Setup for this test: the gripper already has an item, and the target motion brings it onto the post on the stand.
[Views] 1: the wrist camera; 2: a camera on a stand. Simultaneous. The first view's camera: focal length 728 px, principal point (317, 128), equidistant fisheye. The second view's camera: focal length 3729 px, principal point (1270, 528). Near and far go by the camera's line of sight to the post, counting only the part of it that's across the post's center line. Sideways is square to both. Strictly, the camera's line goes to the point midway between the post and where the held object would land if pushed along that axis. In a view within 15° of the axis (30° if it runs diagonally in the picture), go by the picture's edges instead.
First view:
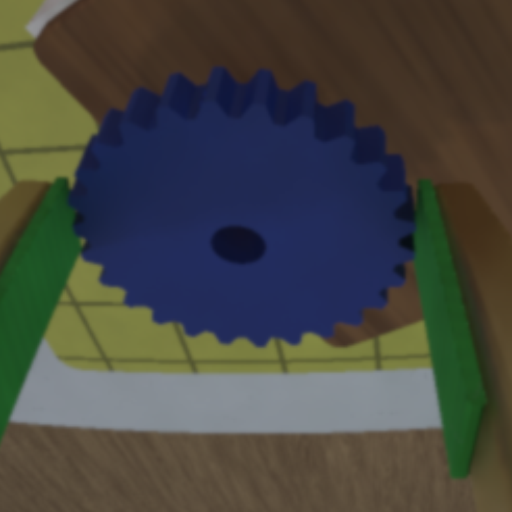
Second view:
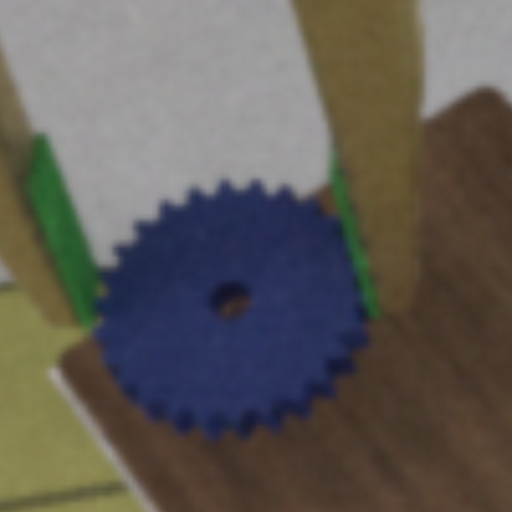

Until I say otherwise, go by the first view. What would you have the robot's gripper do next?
It's lined up and straight, so push it straight on.
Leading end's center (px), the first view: (244, 208)
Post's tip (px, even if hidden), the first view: (243, 205)
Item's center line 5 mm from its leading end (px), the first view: (240, 233)
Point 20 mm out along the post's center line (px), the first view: (225, 317)
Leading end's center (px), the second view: (240, 318)
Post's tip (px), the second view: (240, 318)
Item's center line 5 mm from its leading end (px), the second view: (232, 305)
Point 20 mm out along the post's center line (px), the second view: (209, 266)
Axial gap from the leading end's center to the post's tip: 0.4 mm
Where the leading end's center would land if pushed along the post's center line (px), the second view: (241, 319)
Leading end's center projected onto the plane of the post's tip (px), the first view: (244, 206)
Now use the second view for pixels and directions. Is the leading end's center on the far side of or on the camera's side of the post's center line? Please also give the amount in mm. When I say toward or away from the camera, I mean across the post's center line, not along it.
Camera's side, 0.2 mm
